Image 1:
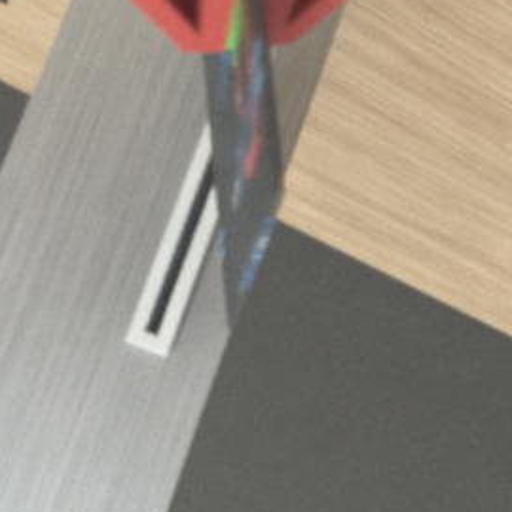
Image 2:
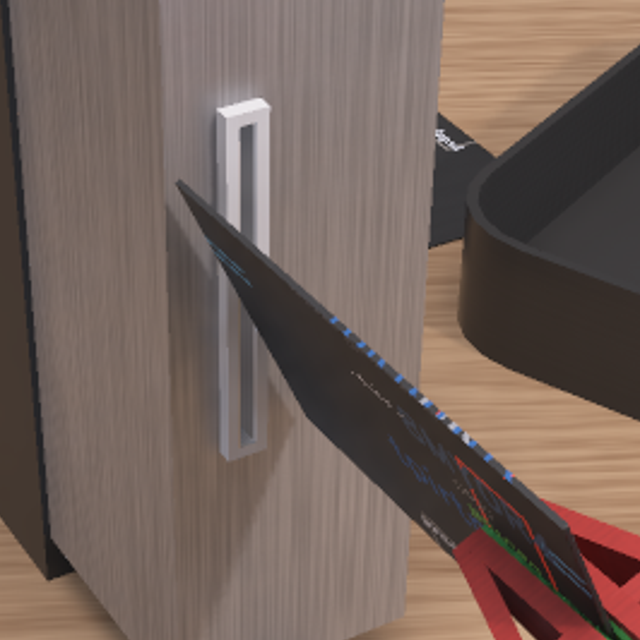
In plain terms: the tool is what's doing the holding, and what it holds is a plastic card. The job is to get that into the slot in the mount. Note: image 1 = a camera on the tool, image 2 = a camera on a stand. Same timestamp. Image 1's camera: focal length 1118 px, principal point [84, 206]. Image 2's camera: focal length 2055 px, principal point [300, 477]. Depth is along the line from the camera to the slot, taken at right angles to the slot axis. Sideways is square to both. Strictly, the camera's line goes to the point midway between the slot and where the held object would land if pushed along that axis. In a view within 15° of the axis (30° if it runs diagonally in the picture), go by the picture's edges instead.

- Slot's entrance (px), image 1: [209, 176]
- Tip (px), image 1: [215, 167]
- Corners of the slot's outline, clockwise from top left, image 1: [257, 27], [269, 32], [158, 334], [145, 329]
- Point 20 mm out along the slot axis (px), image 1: [216, 141]
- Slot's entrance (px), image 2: [248, 294]
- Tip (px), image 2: [247, 305]
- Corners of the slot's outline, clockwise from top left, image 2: [241, 129], [255, 125], [254, 440], [241, 444]
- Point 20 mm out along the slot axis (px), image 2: [319, 363]
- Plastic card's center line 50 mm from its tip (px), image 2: [444, 489]
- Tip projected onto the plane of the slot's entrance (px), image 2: [245, 304]
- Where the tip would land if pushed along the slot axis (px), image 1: [215, 168]
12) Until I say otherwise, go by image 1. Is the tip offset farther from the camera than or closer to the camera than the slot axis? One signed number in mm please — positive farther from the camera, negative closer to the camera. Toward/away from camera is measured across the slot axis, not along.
2
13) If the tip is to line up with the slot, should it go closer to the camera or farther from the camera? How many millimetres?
Closer, 2 mm
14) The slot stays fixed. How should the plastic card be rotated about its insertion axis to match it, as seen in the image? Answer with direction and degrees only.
clockwise 24 degrees
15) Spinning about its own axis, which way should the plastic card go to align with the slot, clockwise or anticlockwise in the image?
It should go clockwise.
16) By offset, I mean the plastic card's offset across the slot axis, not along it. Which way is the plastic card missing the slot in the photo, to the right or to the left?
It's missing it to the right.
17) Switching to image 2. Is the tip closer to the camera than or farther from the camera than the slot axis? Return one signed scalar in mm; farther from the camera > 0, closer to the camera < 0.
1
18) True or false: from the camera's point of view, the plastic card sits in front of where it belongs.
False
